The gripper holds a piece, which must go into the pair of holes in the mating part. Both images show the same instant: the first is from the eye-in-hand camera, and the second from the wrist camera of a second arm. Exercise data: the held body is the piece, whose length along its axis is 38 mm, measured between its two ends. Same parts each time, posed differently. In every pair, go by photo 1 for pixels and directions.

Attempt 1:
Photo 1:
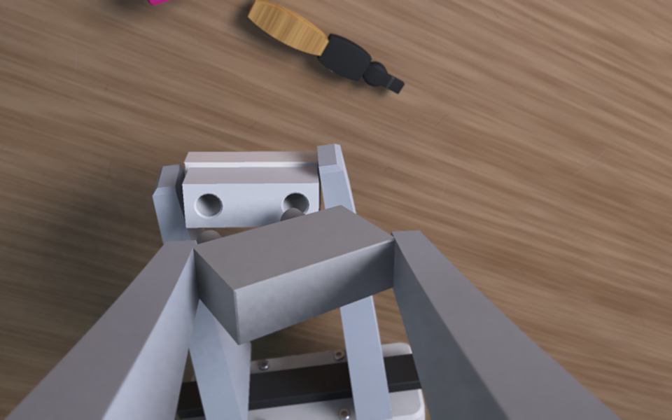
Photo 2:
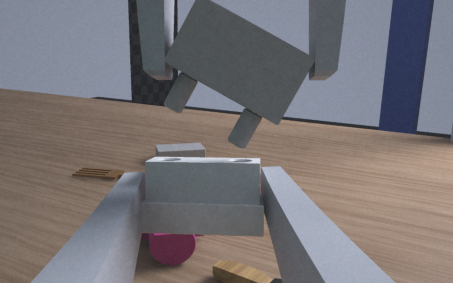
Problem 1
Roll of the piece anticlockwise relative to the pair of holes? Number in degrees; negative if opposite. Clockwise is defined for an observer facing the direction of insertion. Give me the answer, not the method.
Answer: 2
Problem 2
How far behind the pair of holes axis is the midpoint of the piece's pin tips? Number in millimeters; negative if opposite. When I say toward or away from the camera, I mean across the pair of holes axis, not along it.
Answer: 2.1
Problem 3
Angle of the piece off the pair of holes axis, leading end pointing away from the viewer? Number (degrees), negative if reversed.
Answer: 5
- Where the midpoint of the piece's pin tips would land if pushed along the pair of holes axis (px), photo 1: (252, 212)

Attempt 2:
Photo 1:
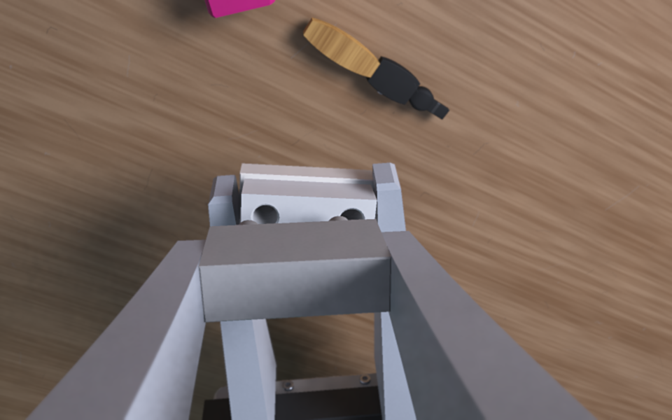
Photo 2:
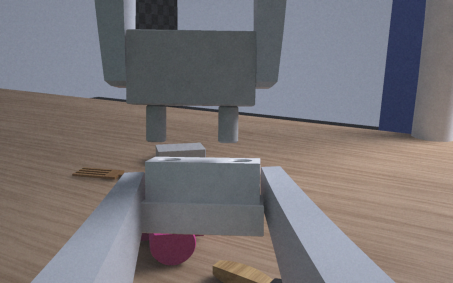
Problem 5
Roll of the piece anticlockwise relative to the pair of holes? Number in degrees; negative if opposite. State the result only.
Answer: 5
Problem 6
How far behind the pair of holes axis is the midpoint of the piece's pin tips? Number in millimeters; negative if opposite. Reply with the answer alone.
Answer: 0.1
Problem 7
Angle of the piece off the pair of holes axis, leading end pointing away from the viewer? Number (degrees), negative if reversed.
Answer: 1
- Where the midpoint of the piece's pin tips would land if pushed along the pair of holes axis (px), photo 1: (293, 220)

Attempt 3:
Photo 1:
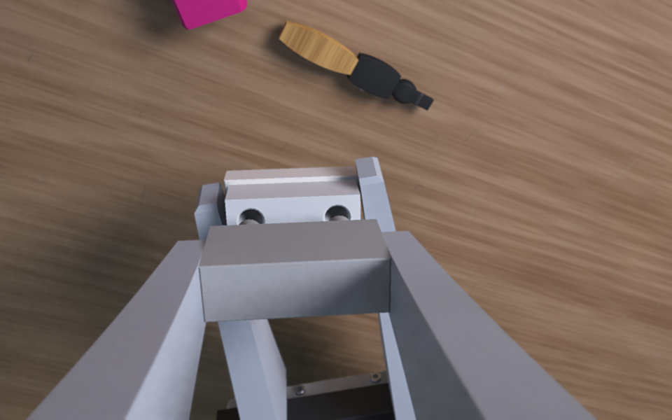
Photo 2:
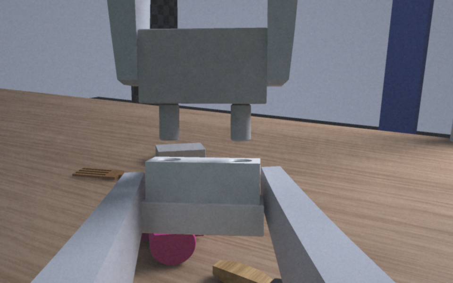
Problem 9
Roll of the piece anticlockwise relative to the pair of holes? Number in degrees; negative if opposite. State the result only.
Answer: 0
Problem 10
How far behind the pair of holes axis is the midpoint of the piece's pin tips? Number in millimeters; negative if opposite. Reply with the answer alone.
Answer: 0.0
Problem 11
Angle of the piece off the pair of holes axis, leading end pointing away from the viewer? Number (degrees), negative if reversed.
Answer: 0
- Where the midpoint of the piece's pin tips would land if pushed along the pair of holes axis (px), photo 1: (294, 219)

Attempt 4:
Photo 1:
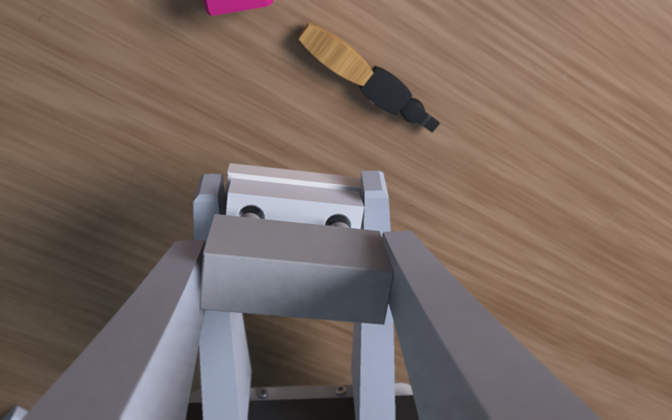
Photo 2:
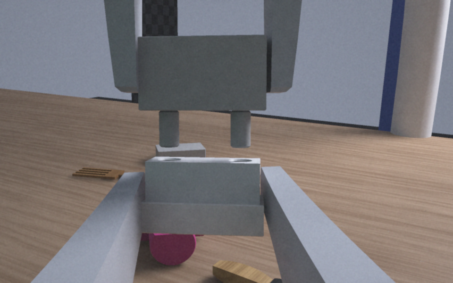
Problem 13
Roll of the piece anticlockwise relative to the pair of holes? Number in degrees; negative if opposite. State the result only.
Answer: 0
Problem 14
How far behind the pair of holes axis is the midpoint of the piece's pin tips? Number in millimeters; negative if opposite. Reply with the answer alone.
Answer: 0.1
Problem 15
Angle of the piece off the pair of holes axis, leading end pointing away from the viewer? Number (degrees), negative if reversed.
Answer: 0
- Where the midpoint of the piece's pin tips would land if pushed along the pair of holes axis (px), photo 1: (294, 222)

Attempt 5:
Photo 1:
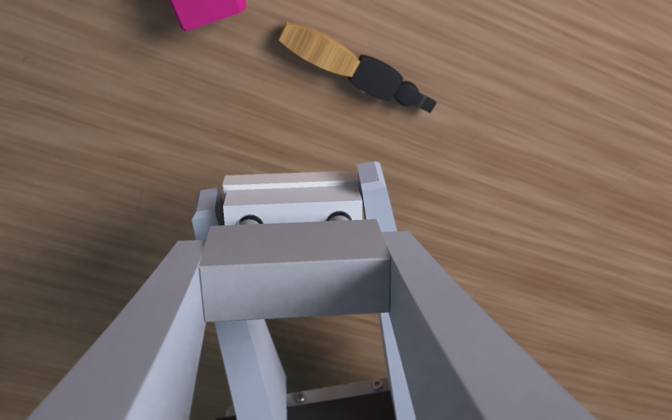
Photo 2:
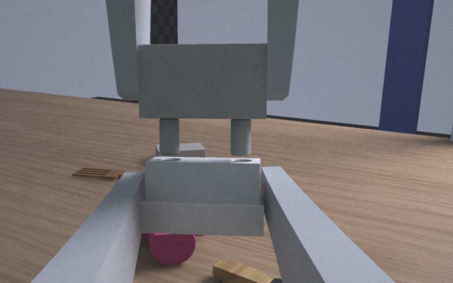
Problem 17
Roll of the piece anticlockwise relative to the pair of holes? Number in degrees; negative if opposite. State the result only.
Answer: 0
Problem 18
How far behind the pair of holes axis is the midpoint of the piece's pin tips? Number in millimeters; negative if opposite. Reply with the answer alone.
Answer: 0.0
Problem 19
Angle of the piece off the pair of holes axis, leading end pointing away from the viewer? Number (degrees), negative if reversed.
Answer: 0
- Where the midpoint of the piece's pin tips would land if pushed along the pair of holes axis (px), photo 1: (294, 225)

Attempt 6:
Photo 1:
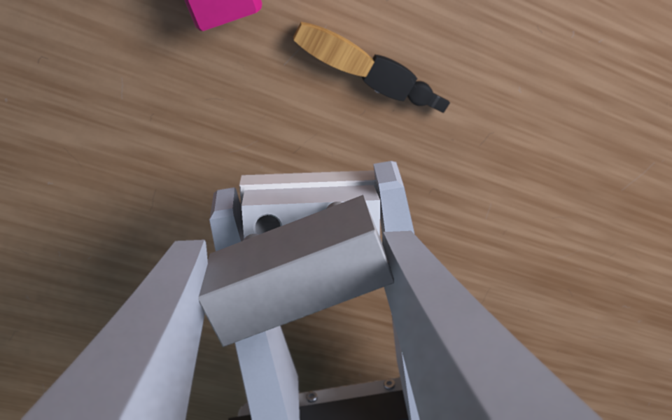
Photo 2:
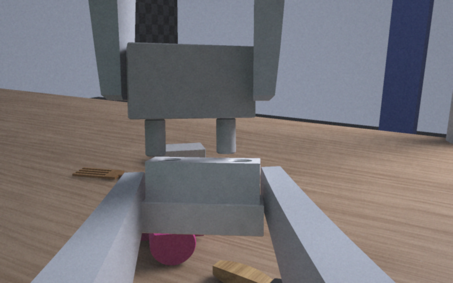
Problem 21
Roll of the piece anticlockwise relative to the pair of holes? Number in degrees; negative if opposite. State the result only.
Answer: 20
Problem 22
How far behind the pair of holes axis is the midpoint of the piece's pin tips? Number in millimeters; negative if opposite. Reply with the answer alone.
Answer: -0.3
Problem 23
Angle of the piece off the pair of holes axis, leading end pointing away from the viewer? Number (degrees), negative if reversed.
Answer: 0
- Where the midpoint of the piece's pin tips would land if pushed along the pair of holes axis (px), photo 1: (295, 226)
